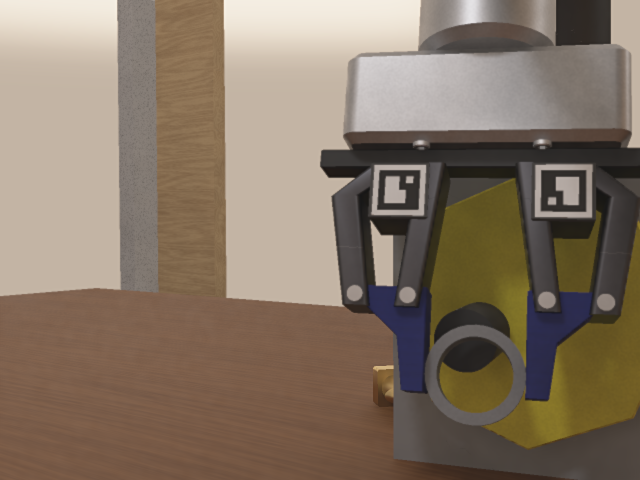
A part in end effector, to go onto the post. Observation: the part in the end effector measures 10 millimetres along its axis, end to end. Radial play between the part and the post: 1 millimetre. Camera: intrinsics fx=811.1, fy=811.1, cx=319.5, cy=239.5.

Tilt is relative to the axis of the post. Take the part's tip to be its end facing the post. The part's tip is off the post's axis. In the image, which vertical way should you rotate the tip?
Up
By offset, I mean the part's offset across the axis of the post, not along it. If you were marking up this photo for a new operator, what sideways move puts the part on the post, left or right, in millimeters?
Left, 4.8 mm
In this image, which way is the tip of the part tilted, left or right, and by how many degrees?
Left, 9 degrees
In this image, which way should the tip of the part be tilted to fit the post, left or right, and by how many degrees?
Right, 9 degrees
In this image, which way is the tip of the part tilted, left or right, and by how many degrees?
Left, 9 degrees
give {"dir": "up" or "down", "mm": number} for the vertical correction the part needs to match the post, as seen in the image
{"dir": "up", "mm": 9.2}
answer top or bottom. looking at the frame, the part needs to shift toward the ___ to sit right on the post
top
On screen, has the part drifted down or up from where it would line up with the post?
Down
